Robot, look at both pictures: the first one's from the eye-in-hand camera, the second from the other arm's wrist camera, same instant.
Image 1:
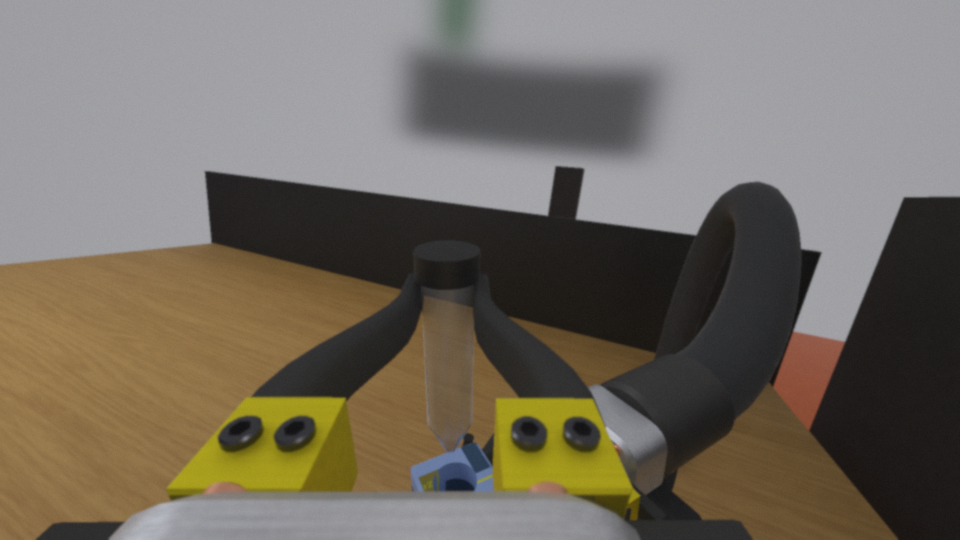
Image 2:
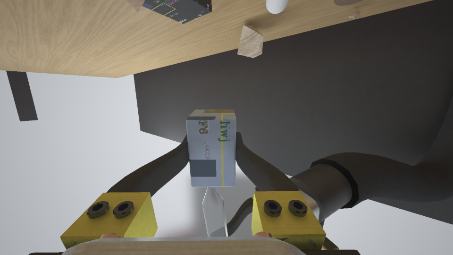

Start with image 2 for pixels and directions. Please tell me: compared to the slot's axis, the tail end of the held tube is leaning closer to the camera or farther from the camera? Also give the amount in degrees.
Farther, 2°

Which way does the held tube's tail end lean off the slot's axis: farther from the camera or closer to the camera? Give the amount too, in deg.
Farther, 2°

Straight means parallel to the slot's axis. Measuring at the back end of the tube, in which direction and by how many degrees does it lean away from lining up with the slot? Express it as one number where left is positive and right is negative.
-5°

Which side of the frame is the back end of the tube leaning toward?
Right
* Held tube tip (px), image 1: (450, 447)
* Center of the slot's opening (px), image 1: (455, 480)
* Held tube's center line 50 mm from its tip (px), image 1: (448, 350)
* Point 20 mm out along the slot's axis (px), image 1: (454, 442)
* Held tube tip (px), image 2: (210, 186)
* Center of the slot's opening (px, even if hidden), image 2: (216, 173)
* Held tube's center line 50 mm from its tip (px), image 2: (217, 230)
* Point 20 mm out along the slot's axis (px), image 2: (217, 193)
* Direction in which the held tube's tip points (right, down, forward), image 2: [-0.09, -0.94, -0.33]
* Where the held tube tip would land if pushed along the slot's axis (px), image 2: (210, 173)
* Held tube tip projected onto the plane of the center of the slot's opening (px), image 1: (451, 470)

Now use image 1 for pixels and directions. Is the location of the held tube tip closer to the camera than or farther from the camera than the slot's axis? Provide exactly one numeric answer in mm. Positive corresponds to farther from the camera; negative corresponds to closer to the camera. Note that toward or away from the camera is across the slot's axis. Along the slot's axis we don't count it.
5

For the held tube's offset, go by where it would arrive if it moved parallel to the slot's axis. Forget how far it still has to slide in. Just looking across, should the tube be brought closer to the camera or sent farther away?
closer
